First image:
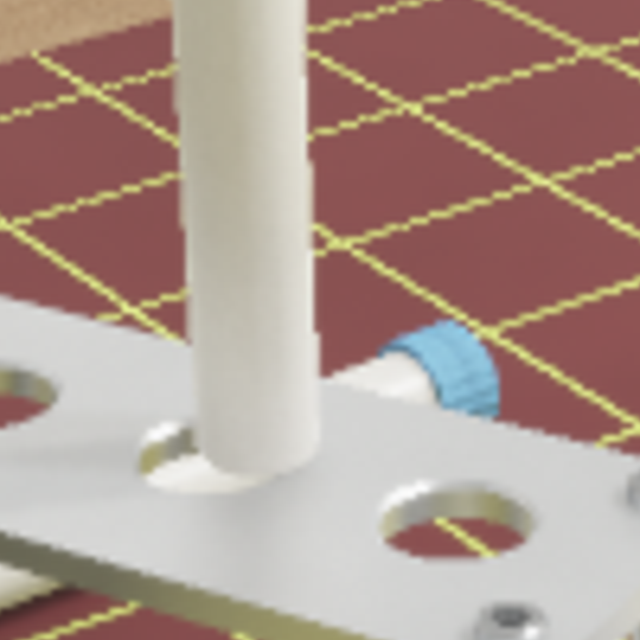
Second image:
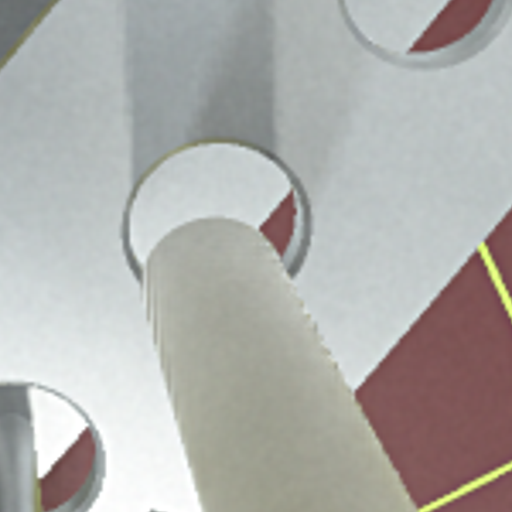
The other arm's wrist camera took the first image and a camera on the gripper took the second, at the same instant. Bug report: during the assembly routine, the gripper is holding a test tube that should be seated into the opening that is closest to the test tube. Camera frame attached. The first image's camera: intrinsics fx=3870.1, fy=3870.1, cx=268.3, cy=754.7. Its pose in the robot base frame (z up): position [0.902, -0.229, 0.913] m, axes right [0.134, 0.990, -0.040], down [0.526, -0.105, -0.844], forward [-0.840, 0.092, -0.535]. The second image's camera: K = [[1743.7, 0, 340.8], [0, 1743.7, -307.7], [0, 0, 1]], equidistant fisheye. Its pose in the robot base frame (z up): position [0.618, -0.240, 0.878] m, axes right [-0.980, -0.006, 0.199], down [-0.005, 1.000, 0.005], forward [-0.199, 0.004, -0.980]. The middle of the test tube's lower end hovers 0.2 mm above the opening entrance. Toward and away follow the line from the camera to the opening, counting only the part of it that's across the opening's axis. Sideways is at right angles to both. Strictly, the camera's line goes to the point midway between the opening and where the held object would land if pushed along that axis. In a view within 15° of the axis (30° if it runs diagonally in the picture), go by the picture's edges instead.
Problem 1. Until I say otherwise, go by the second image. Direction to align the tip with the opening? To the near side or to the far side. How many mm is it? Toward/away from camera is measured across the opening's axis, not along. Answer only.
4 mm to the near side
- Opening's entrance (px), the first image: (211, 454)
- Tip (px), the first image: (258, 451)
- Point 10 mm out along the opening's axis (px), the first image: (206, 351)
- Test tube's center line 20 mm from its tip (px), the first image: (248, 243)
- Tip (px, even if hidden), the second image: (211, 280)
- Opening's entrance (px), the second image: (217, 229)
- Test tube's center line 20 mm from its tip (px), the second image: (251, 381)
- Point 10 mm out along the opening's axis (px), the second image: (236, 272)
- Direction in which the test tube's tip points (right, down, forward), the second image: [-0.20, 0.00, 0.98]
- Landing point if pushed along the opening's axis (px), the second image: (210, 279)
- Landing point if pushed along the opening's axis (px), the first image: (258, 452)
